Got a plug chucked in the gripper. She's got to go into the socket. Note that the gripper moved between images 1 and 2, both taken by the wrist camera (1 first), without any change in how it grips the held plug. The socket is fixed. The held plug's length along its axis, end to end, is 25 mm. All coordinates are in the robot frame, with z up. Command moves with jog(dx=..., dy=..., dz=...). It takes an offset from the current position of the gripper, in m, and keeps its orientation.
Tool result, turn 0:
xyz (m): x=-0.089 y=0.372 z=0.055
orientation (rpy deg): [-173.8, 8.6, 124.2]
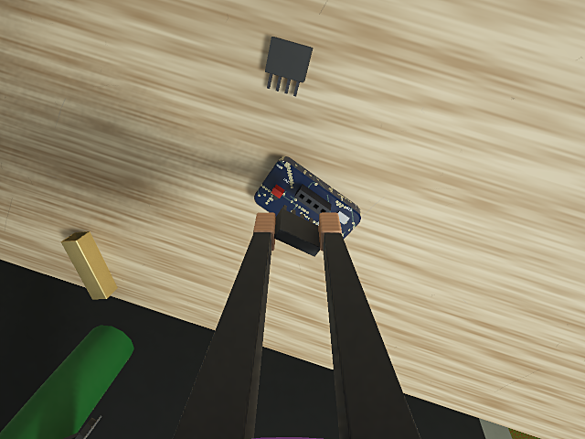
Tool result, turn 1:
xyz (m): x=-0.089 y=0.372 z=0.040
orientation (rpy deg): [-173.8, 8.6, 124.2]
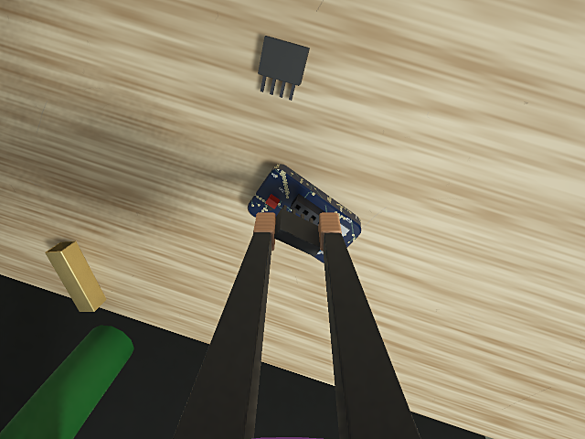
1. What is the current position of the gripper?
x=-0.089 y=0.372 z=0.040
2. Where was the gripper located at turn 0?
x=-0.089 y=0.372 z=0.055
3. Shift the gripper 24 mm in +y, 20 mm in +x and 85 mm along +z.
jog(dx=0.020, dy=0.024, dz=0.085)
